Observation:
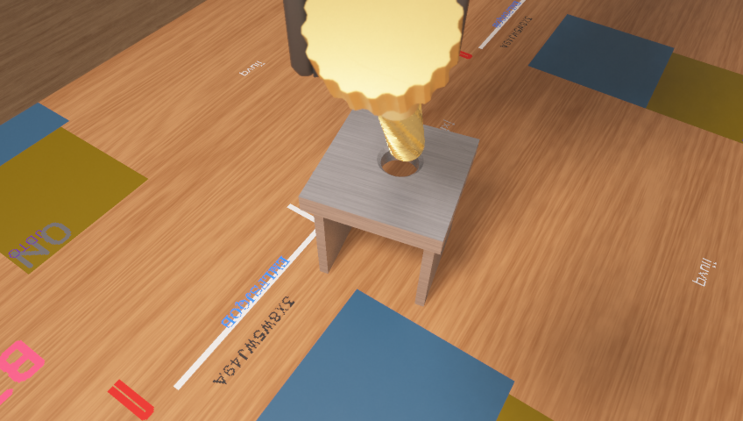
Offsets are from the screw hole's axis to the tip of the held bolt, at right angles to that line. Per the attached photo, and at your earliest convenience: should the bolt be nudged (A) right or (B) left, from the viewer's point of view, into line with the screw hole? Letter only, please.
B
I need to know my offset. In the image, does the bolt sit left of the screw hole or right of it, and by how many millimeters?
Right of it, 1.4 mm
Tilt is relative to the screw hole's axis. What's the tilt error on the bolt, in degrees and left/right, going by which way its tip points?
5° right
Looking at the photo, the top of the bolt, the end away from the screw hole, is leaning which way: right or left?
left
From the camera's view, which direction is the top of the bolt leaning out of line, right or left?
Left
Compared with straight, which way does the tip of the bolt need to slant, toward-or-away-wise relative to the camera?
Toward the camera
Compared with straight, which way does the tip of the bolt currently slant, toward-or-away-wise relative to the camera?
Away from the camera
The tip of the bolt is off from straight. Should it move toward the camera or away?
toward
